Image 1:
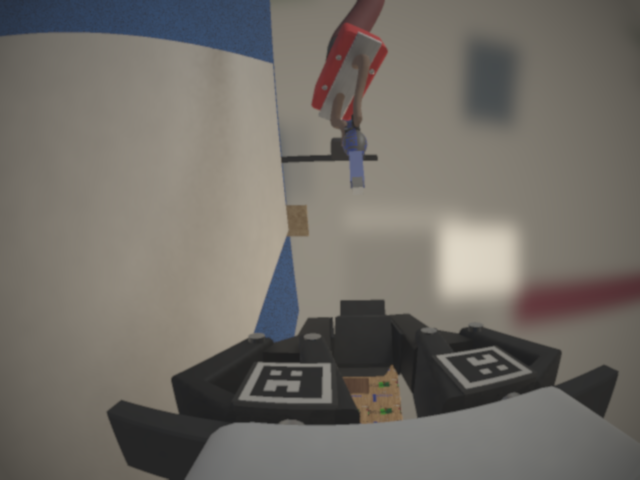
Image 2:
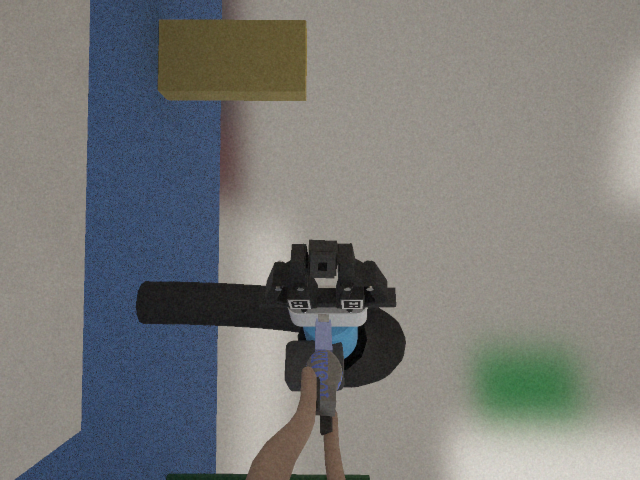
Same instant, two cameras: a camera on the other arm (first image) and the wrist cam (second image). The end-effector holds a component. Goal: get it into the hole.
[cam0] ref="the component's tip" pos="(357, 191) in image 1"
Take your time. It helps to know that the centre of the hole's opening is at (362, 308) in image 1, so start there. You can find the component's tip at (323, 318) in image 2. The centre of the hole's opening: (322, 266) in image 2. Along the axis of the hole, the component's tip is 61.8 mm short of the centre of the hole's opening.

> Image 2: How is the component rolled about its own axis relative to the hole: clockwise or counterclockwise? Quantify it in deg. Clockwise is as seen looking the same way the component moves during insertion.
Can't tell exactly from this view: probably between 9° clockwise and 21° counterclockwise. A closer look or another angle would help.
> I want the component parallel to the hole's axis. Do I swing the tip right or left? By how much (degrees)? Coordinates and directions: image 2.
0°
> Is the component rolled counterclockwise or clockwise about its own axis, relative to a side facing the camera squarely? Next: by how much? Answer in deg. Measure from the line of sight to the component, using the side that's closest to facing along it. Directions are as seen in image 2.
Unclear from this view: somewhere between 22° clockwise and 8° counterclockwise. A closer look or another angle would help.
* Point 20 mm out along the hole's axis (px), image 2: (322, 280)
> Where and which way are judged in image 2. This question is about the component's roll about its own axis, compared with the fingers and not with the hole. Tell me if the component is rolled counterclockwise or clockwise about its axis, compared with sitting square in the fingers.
Clockwise
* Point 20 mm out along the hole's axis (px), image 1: (361, 263)
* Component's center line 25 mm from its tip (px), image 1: (356, 161)
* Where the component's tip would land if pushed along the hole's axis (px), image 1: (362, 307)
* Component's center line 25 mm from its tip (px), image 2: (323, 346)
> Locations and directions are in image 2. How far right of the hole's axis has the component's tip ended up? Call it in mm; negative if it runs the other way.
0
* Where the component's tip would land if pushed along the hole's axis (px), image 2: (322, 268)
